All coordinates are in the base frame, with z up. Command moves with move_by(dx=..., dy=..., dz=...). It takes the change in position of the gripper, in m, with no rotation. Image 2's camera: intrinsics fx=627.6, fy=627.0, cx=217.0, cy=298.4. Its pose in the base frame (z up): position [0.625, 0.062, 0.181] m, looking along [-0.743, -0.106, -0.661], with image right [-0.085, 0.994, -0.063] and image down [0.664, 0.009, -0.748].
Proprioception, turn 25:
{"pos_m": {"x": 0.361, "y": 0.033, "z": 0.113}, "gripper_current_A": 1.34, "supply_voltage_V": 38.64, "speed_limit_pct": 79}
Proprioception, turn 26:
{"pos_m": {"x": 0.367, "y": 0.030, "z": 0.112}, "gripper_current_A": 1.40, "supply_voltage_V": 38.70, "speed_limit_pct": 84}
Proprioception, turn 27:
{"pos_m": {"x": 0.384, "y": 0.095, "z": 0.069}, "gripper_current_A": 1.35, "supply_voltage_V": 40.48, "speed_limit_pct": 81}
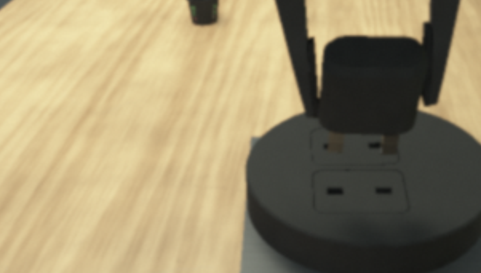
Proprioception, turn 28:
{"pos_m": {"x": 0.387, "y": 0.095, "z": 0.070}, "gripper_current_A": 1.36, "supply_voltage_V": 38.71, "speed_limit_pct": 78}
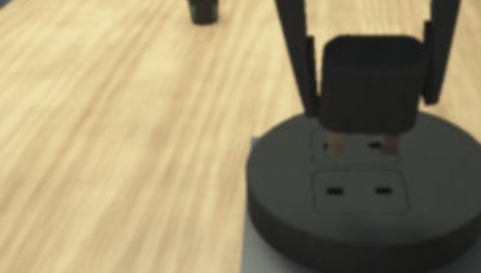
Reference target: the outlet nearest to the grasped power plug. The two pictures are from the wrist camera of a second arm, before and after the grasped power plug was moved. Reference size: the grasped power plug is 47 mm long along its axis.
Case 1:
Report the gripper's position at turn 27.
{"x": 0.384, "y": 0.095, "z": 0.069}

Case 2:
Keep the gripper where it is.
move_by(dx=0.000, dy=0.000, dz=0.000)
